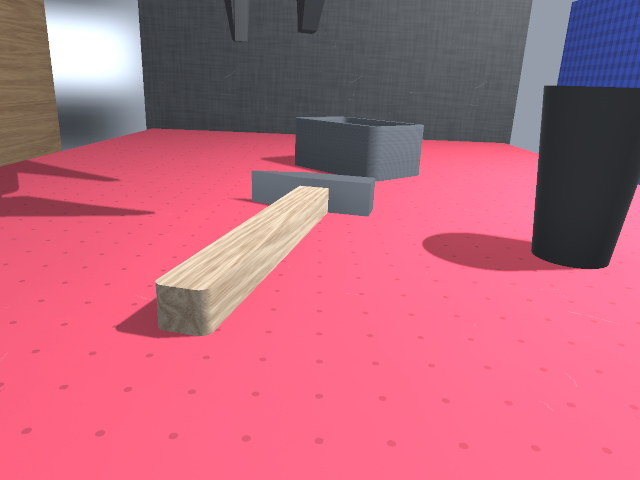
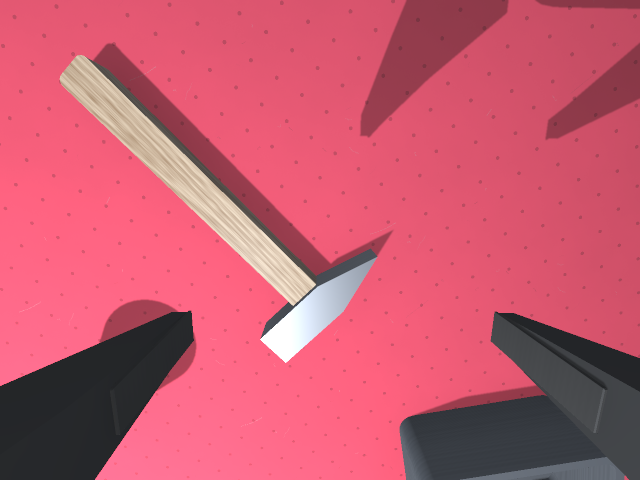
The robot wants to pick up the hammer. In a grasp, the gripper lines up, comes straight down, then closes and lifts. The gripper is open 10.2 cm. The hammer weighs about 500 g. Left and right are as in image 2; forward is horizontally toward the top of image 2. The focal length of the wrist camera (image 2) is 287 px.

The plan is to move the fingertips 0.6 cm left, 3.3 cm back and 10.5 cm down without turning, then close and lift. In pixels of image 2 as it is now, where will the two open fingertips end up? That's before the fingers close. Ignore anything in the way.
(249, 298) and (390, 298)

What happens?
It's held firmly, and lifts cleanly.

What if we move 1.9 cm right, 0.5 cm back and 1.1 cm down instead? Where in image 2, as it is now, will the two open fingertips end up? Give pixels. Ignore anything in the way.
(257, 322) and (522, 323)

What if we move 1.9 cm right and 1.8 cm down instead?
(259, 303) and (511, 304)

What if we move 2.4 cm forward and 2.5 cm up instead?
(139, 284) and (566, 286)

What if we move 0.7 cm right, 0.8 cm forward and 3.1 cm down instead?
(236, 275) and (466, 276)
